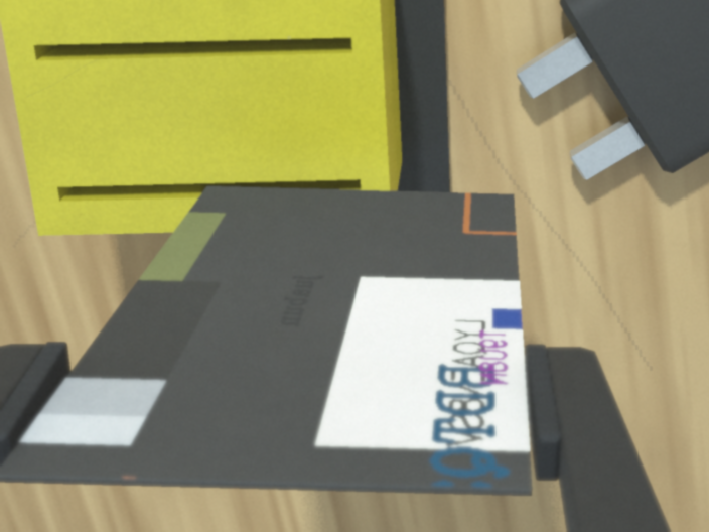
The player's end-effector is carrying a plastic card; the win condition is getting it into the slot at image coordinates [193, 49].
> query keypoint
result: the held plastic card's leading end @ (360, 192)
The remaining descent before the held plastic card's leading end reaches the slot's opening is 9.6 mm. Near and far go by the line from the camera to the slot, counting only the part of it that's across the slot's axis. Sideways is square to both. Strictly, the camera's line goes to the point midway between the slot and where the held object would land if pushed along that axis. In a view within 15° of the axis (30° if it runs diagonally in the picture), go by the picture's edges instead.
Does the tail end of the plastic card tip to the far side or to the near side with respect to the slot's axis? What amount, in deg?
1° to the near side
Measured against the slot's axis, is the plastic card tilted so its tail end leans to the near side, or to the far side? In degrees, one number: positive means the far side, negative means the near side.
-1
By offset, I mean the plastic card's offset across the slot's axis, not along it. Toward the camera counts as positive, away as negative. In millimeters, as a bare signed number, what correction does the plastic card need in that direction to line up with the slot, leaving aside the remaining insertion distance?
6
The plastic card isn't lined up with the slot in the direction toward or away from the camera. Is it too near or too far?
Too far
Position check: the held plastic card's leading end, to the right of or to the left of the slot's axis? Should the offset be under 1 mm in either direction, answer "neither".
Right
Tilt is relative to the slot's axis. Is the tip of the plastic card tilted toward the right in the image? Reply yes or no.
yes
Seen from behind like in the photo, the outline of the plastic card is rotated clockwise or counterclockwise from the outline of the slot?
clockwise
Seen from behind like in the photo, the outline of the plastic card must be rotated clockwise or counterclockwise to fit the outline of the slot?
counterclockwise
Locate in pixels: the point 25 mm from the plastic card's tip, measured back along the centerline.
(342, 247)
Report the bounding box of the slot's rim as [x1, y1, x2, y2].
[33, 37, 352, 60]
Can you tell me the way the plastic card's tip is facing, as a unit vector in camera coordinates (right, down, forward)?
[0.01, -0.32, 0.95]
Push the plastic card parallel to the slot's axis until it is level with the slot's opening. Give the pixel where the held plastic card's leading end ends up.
(365, 173)
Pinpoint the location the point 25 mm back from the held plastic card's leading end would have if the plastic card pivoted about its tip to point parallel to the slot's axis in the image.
(346, 251)
